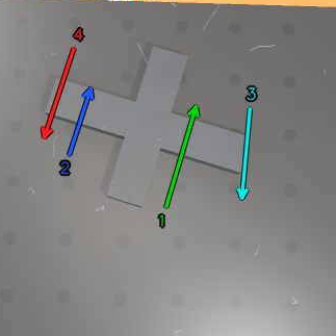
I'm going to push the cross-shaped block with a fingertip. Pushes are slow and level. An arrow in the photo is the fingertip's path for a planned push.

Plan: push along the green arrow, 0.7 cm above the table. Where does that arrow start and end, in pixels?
From [166, 206] to [195, 106]

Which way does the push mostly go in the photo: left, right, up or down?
up

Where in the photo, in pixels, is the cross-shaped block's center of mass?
[147, 126]

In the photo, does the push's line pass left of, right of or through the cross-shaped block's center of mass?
Right of it

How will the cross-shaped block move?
It slides, and turns counterclockwise by about 35° (seen from above).
